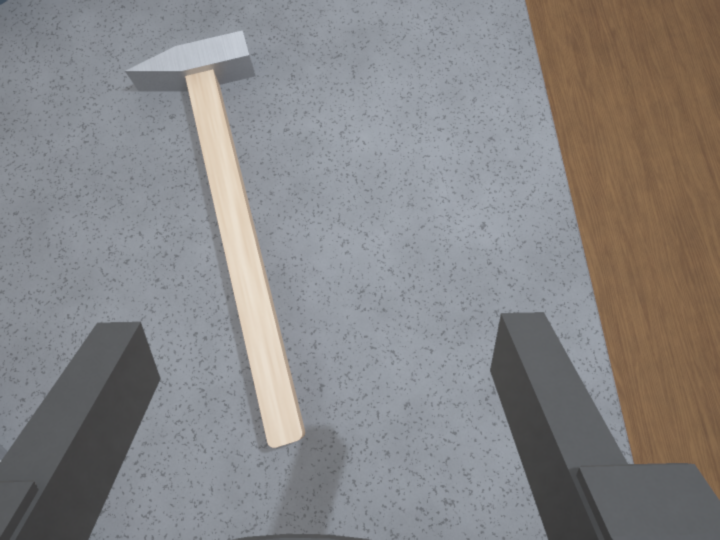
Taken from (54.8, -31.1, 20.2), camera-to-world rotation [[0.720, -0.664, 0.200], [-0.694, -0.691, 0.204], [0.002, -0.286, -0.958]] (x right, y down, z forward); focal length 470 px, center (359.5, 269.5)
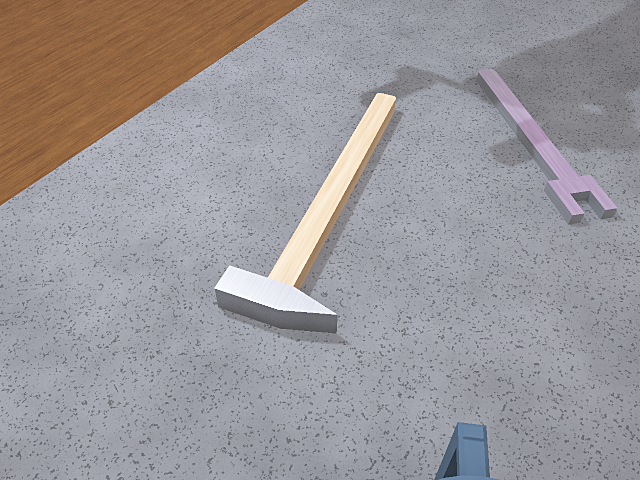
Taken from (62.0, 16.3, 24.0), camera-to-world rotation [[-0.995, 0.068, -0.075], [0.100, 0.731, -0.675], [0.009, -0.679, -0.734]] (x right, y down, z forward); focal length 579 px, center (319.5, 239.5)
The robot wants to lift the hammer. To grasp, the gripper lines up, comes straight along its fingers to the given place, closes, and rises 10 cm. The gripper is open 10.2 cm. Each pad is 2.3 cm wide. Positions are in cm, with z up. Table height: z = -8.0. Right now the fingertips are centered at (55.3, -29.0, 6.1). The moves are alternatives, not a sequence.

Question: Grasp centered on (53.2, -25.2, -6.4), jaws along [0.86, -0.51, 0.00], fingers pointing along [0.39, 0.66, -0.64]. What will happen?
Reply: It swings in the fingers, since they grip too far from its center of mass.

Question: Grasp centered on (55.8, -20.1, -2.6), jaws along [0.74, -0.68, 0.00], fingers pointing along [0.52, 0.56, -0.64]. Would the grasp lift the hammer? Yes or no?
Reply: No

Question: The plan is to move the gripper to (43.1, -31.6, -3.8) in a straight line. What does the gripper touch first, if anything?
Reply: Nothing
